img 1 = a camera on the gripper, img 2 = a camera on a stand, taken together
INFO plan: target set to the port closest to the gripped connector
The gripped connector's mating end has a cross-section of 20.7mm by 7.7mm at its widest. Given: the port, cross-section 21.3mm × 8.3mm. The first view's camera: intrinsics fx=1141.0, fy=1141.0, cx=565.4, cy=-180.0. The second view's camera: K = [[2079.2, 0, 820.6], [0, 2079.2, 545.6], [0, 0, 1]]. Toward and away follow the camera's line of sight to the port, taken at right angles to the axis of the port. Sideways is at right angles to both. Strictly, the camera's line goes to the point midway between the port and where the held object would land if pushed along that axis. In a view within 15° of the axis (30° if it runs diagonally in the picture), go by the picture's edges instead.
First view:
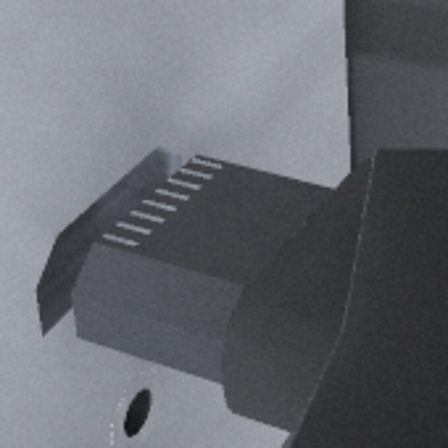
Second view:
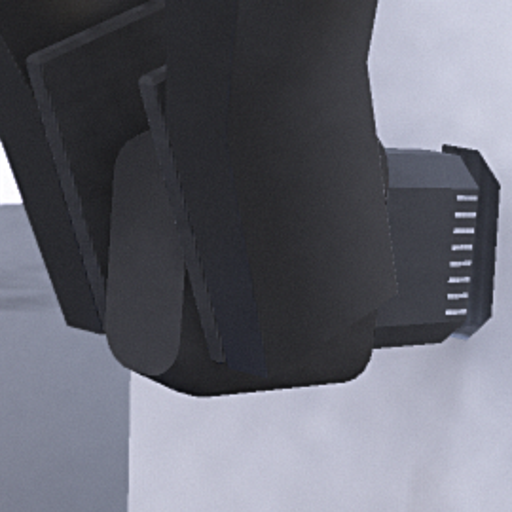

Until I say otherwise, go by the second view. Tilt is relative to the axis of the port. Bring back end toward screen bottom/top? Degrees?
Toward screen bottom, 3.2°

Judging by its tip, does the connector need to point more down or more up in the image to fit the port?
up
